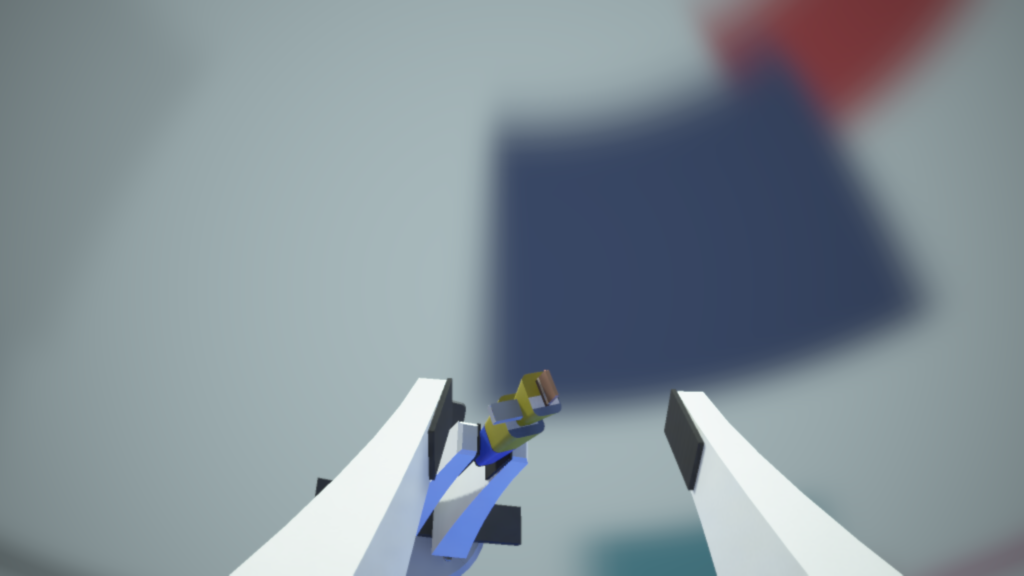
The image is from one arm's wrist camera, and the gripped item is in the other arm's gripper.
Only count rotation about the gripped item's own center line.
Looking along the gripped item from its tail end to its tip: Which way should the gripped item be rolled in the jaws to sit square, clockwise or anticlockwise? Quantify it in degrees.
20.7 deg anticlockwise
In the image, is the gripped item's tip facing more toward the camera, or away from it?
Toward
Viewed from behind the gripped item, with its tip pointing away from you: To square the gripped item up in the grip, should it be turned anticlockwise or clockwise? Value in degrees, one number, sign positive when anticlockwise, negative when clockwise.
+20.7
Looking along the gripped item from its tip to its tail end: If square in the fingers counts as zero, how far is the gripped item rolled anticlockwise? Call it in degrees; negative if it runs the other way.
+20.7
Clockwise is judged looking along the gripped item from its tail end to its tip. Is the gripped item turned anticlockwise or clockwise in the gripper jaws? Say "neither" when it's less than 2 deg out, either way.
Clockwise
